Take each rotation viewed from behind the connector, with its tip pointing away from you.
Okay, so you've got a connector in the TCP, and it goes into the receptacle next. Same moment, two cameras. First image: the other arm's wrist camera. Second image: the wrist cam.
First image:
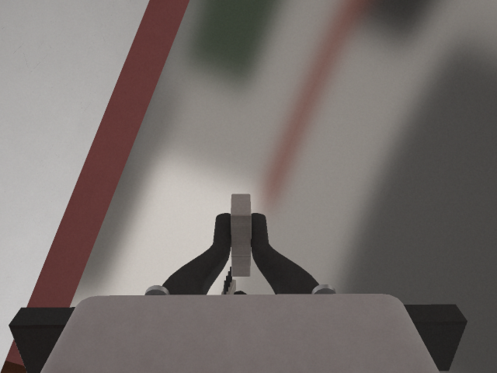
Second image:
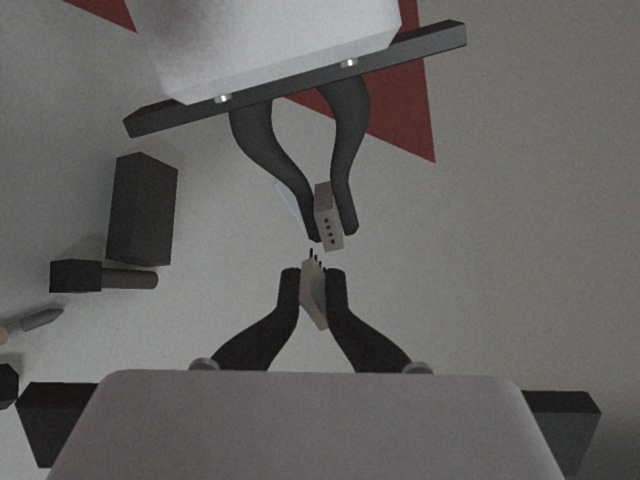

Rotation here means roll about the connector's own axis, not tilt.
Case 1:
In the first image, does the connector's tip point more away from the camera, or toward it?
toward
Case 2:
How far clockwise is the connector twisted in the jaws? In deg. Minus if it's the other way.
-31
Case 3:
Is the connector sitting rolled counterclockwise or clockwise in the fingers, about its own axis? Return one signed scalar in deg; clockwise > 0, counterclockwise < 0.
-31
